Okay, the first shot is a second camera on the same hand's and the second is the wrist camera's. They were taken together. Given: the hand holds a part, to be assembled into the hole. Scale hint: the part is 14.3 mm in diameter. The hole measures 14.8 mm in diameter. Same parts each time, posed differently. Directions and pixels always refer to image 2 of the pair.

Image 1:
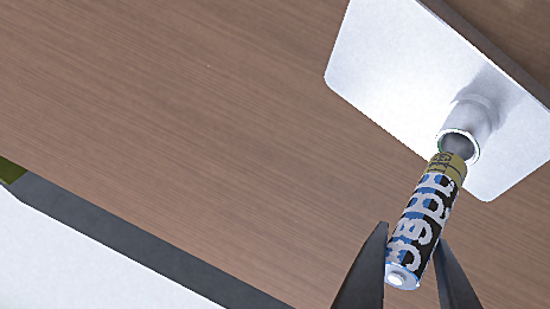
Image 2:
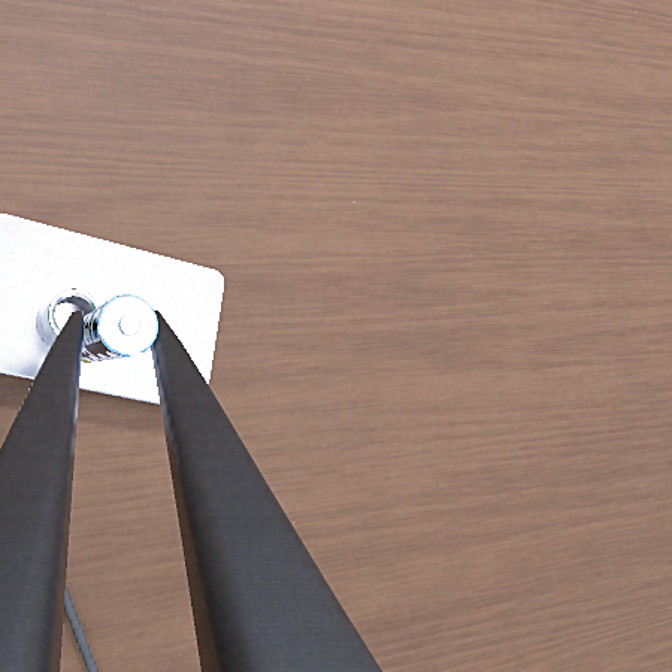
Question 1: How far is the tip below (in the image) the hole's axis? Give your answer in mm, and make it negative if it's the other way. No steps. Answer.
11.8
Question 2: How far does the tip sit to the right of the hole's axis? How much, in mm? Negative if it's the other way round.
-0.2
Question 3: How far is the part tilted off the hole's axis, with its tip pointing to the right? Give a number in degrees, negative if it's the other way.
2

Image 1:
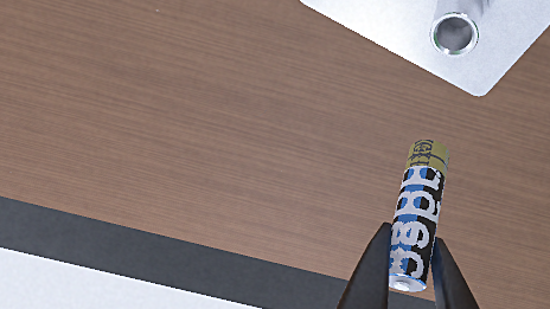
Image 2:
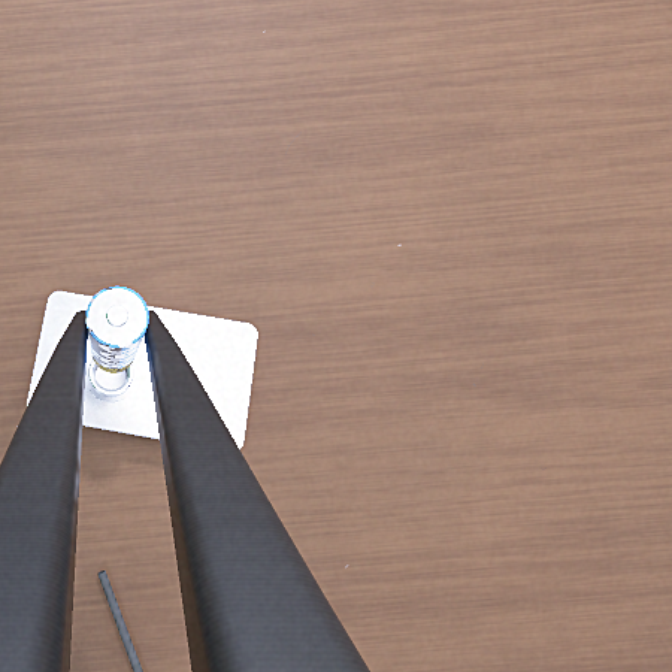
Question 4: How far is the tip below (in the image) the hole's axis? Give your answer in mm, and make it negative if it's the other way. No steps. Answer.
0.0
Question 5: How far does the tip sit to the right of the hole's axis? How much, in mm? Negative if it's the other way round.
0.0
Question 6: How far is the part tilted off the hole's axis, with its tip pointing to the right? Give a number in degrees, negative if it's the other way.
0
